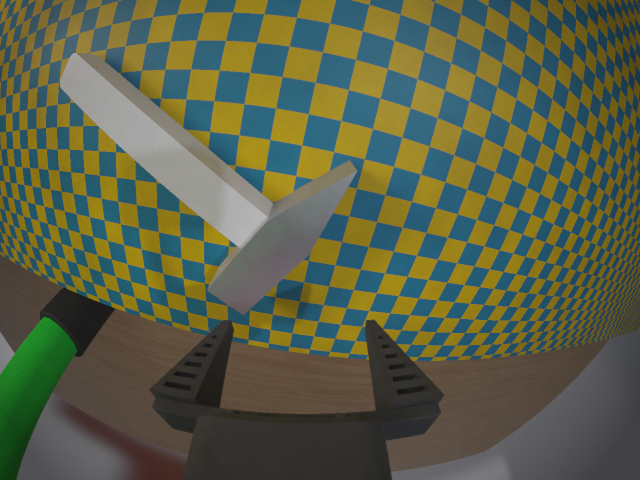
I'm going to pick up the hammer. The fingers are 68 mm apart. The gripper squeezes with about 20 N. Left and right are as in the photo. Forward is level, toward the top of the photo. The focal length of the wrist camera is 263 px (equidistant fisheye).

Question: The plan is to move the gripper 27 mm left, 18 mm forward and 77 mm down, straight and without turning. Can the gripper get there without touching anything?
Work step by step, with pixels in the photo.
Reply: Path of the gripper's tip: (297, 326) to (265, 229)
Height above the table: 69 mm to -8 mm
After 42 mm, a finger hits the hammer at (220, 274).
Answer: No.

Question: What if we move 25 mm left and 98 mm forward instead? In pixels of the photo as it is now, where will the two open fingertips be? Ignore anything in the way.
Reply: (140, 132) and (312, 111)

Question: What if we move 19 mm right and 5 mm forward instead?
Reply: (266, 320) and (402, 316)

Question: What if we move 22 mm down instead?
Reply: (241, 298) and (359, 297)

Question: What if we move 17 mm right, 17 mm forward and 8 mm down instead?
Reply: (261, 290) and (398, 287)

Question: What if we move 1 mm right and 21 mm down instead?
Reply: (243, 299) and (361, 298)

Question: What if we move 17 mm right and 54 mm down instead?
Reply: (277, 267) and (377, 266)

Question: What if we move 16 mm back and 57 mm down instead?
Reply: (255, 284) and (350, 283)
